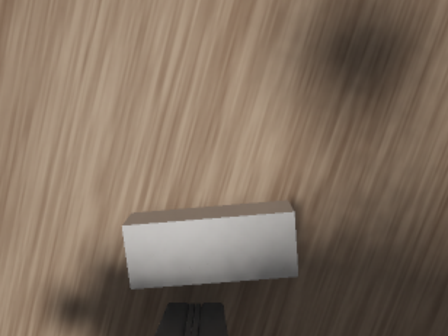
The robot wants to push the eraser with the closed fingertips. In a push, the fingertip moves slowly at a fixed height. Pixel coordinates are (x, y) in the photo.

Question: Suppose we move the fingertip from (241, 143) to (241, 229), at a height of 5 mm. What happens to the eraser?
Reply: It slides, and turns clockwise by about 15° (seen from above).
